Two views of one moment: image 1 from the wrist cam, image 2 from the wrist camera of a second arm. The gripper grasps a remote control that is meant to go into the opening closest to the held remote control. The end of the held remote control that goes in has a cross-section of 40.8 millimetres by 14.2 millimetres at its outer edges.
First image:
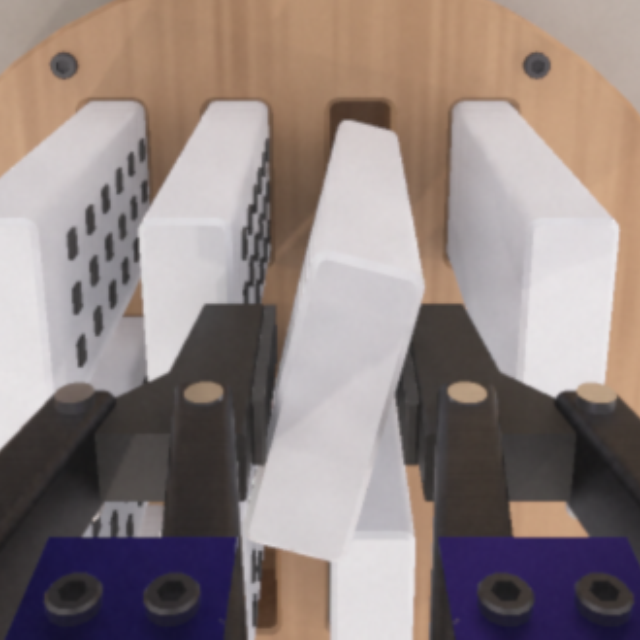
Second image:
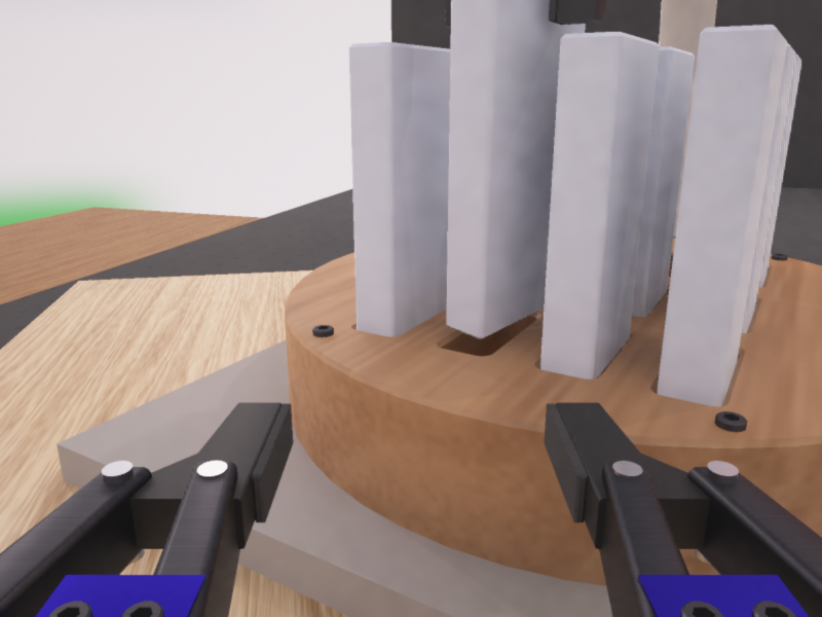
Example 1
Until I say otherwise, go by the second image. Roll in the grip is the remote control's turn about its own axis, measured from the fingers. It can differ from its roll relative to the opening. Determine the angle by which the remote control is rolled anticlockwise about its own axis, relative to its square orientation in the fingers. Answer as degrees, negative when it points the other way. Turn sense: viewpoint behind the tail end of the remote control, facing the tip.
-14
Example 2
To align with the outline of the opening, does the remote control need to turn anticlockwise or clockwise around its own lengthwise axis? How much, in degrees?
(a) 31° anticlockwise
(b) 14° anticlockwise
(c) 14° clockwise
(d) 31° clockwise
b
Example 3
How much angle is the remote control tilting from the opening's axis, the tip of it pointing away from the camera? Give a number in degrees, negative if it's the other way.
+5
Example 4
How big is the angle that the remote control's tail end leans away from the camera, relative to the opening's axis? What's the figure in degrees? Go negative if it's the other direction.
-5
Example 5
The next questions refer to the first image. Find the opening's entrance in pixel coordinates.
(359, 186)
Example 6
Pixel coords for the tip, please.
(348, 206)
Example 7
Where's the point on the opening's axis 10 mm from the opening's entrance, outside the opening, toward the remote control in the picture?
(361, 199)
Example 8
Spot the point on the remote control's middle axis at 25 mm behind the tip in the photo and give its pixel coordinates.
(346, 235)
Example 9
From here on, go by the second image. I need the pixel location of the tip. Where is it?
(505, 313)
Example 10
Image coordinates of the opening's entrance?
(491, 328)
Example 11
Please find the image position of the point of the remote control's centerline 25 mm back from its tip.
(510, 233)
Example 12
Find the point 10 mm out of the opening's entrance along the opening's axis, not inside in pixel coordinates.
(493, 297)
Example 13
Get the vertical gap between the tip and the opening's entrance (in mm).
4.4
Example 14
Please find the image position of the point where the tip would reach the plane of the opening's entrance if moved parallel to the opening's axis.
(505, 326)
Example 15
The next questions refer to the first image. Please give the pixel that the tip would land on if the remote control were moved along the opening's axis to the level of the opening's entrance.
(348, 200)
